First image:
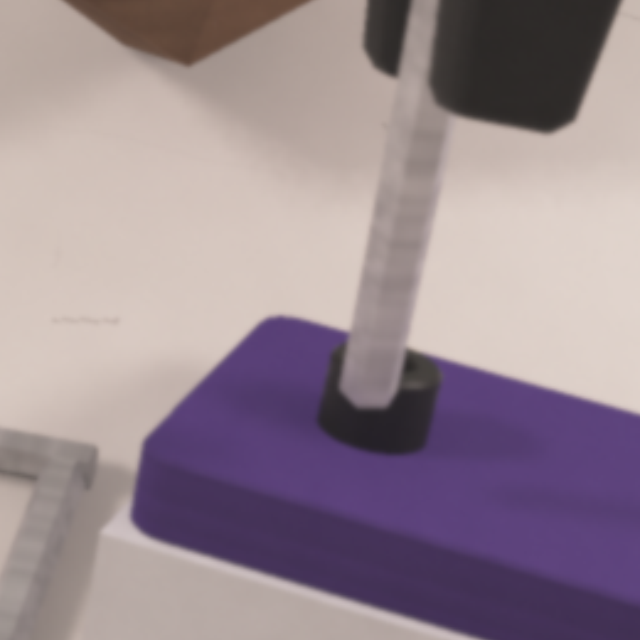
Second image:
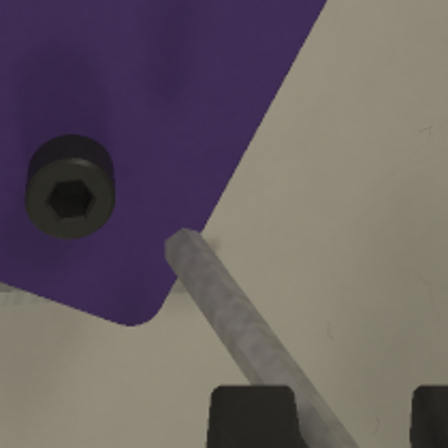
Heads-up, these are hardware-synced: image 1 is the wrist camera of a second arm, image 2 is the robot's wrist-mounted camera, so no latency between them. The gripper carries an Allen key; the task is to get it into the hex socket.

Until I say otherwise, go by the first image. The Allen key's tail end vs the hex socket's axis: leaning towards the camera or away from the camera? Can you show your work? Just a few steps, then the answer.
If it were straight, the Allen key would be seen about 68° from end-on
It's seen about 48° from end-on
Its tail end leans 68 - 48 = 20° towards the camera, so its tip points away from the camera
Answer: towards

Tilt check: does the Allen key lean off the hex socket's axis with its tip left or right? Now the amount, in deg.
1° right

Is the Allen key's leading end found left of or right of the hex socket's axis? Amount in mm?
1.0 mm left

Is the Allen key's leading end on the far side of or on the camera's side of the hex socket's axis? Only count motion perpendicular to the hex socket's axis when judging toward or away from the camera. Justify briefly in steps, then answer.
The first image: tip at [367, 392], hex socket at [387, 360]
The second image: tip at [181, 243], hex socket at [70, 201]
Let g be the gap along the axis, d the offset away from the first image's camera, and s the offset to the right in the first image
s ≈ -1.0 mm
In the first image it looks -2.6 mm out along the axis: 0.94 g + 0.35 d = -2.6
In the second image it looks 11.3 mm across the axis (right is positive): -0.97 d + 0.26 s = 11.3
Solving: g = 1.7 mm, d = -11.9 mm
Answer: camera's side
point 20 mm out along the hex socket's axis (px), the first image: [443, 117]
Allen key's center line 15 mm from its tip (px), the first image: [400, 230]
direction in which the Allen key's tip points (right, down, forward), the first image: [-0.13, 0.72, 0.68]
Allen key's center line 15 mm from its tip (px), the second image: [247, 336]
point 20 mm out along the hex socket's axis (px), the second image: [67, 314]
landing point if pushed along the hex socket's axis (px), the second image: [179, 235]
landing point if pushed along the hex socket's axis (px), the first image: [362, 413]
